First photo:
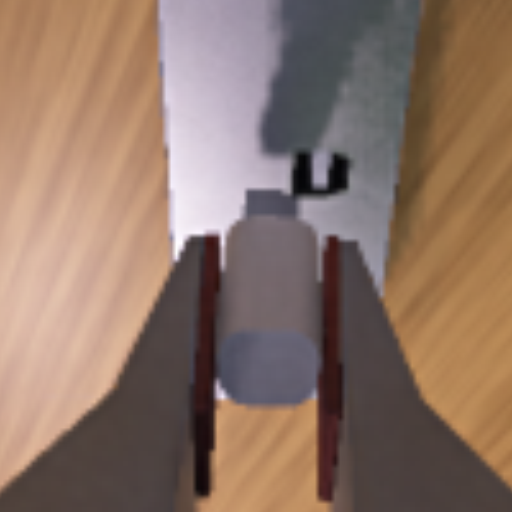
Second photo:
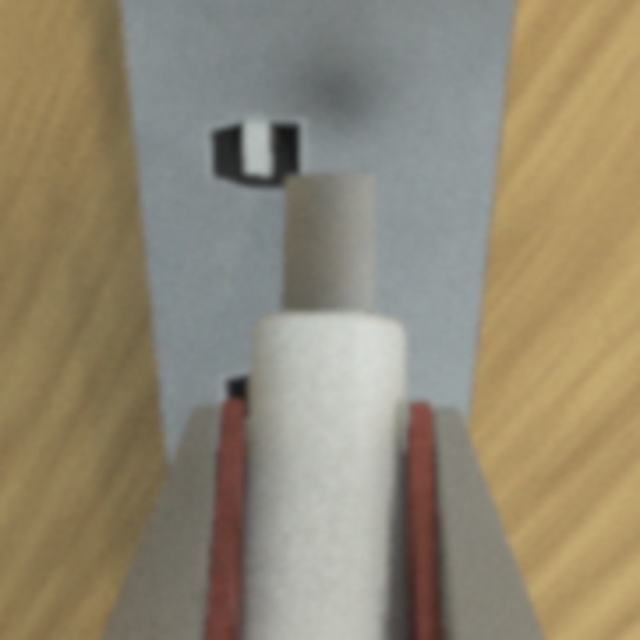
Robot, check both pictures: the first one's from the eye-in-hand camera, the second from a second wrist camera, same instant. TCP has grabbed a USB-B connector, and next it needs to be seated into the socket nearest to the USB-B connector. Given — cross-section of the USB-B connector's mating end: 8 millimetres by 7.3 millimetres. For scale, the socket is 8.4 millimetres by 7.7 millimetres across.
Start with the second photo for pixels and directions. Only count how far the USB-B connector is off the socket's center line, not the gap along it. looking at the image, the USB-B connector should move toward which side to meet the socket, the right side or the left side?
the left side
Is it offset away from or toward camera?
Toward
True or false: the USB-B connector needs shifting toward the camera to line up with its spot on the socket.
False
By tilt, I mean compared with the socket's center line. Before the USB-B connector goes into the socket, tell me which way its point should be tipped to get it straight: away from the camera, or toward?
Away
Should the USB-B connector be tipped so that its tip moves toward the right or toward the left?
Its tip should move toward the right.
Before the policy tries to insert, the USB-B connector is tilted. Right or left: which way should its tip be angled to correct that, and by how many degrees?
Right, 3 degrees
